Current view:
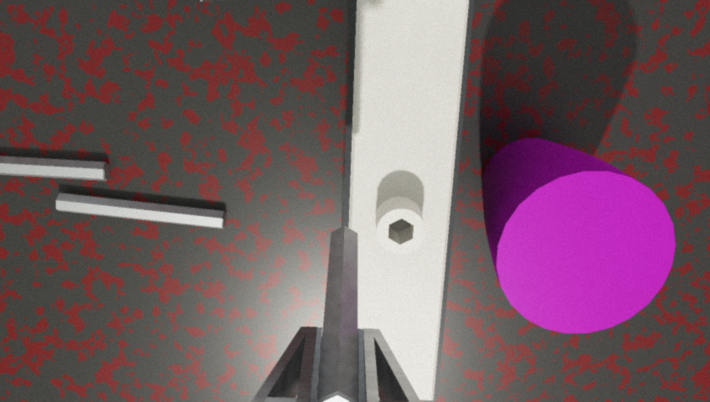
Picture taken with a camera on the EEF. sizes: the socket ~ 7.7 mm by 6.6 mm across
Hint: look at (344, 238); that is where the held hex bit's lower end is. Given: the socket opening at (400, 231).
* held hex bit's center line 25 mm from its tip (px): (342, 290)
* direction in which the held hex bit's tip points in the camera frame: [0.00, -0.37, 0.93]
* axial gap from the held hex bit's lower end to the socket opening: 17.0 mm
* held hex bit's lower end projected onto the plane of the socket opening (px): (344, 213)
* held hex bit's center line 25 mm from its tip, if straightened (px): (342, 286)
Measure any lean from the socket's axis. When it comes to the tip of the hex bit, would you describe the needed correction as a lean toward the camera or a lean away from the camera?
Away
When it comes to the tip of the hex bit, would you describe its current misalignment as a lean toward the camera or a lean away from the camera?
Toward
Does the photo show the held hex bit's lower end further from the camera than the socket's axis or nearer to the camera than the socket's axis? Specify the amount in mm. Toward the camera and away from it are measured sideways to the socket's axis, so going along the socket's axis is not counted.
6.3 mm nearer
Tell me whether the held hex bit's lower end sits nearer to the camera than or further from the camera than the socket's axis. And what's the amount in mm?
6.3 mm nearer
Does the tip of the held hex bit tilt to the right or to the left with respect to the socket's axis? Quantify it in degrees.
1° right
